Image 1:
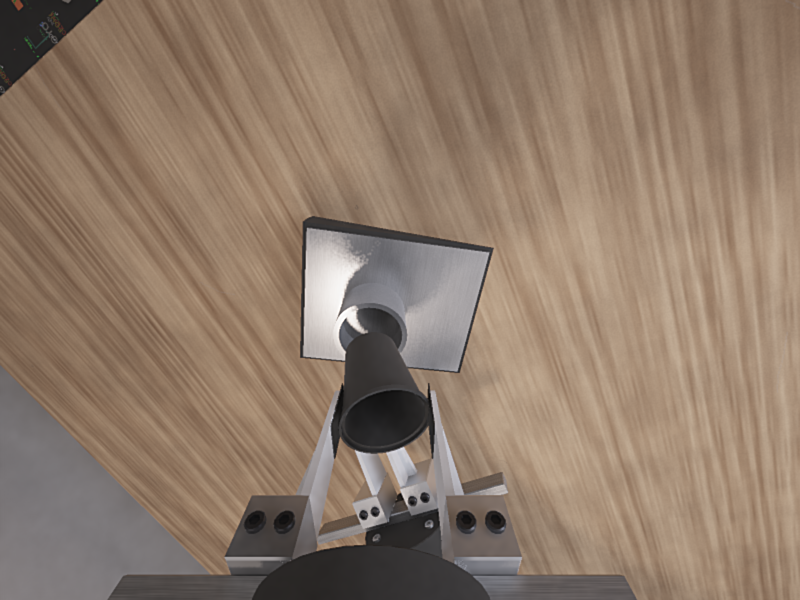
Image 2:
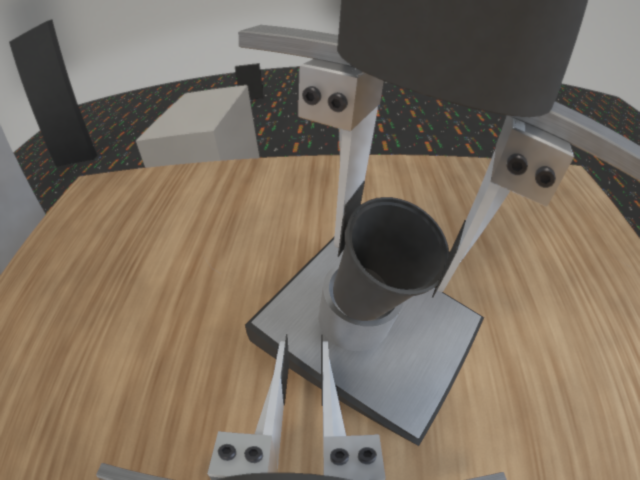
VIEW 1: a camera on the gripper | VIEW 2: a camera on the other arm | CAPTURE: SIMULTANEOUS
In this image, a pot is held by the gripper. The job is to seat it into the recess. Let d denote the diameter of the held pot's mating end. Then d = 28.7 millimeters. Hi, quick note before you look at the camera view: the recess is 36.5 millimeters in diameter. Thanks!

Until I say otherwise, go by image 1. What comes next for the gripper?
Tilt the pot's rear end 11° left and 5° to the near side, pivoting on its tip. Move the pot 6.9 mm to the near side. Then slide it straight in.
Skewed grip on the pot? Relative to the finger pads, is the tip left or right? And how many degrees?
Left, 13°
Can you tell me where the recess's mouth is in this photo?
(370, 336)
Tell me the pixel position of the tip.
(370, 352)
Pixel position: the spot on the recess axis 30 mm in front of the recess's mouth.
(367, 368)
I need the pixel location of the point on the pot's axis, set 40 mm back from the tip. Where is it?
(383, 408)
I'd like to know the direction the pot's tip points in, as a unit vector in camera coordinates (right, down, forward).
[-0.22, -0.49, 0.84]
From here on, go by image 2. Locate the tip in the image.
(361, 292)
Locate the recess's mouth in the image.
(364, 289)
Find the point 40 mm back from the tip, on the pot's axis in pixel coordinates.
(392, 252)
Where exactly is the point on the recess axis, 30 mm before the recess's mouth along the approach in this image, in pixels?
(376, 252)
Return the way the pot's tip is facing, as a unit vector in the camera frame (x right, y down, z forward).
[-0.19, 0.50, 0.85]
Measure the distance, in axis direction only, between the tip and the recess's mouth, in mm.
6.6 mm
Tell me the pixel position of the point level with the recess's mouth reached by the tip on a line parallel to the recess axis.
(359, 299)
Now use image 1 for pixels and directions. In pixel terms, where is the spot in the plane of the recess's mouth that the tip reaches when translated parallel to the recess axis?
(371, 346)
